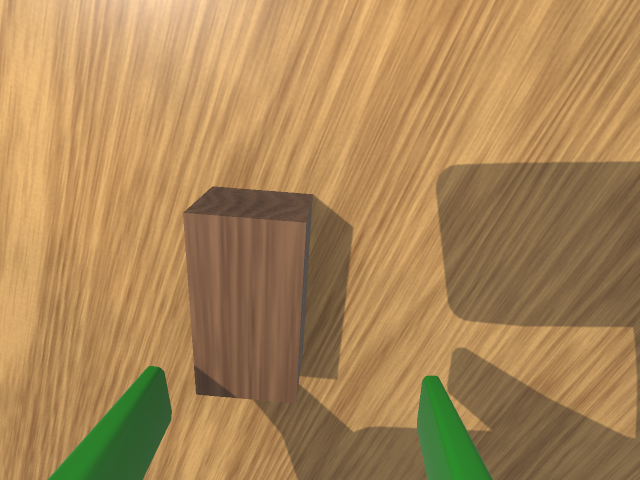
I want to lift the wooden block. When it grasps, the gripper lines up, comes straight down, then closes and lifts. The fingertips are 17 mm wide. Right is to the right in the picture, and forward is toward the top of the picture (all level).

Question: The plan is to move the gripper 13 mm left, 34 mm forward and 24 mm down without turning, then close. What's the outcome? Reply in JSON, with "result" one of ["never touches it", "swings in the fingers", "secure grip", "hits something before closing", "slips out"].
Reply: {"result": "secure grip"}

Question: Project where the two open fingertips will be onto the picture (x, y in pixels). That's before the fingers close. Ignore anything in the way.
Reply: (134, 221) and (362, 225)

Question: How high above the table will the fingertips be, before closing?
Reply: 3 mm
